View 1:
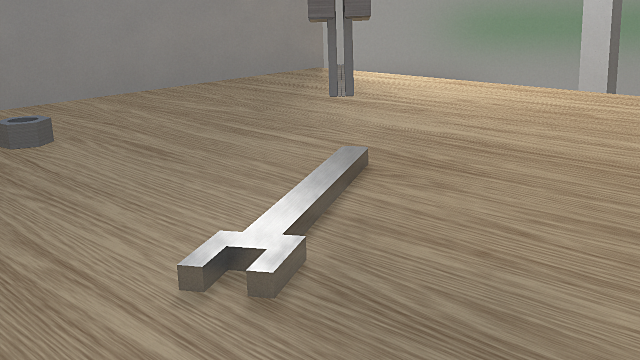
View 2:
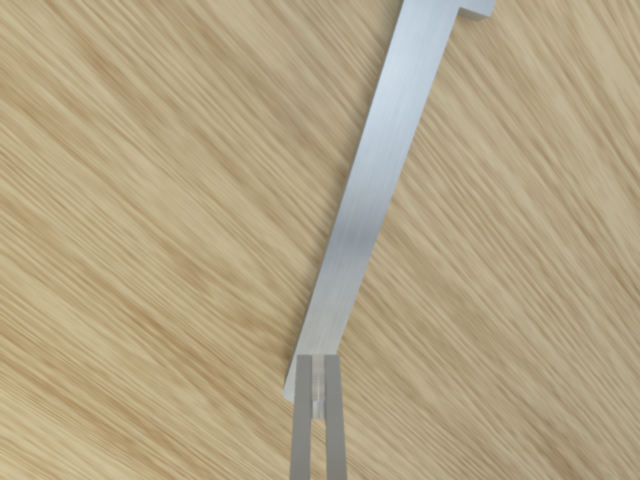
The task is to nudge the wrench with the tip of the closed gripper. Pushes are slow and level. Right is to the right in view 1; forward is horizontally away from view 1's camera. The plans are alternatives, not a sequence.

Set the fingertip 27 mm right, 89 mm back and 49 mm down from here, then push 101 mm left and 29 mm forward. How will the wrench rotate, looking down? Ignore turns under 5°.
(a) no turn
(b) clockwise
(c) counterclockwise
b

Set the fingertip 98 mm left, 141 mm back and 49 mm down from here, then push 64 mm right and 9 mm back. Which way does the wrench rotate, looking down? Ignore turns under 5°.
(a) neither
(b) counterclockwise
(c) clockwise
b

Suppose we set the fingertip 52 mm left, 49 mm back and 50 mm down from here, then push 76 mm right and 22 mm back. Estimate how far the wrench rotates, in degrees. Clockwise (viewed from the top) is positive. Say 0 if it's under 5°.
26
